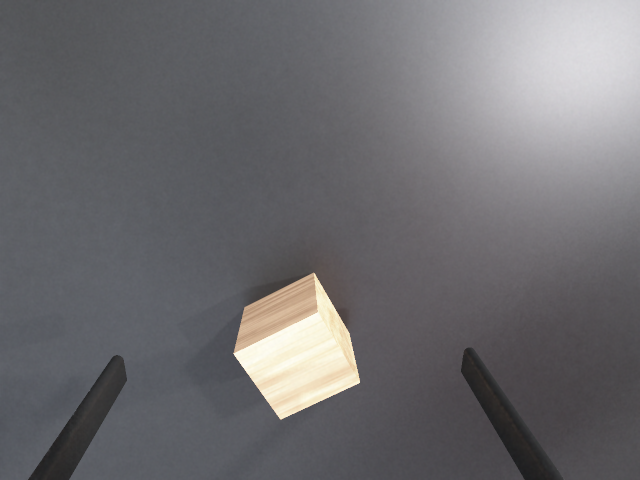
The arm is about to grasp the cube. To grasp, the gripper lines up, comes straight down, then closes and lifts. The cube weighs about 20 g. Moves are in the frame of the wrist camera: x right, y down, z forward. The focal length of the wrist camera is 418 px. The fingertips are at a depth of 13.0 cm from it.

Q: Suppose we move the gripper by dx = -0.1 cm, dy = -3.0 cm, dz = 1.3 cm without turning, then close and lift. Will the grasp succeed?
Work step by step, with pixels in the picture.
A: Open fingertips: (140, 266) and (445, 263)
Their height above the table: 2.2 cm
Way in: clear.
Between the pads: nothing. They close 0.7 cm to the side of it.
Answer: No
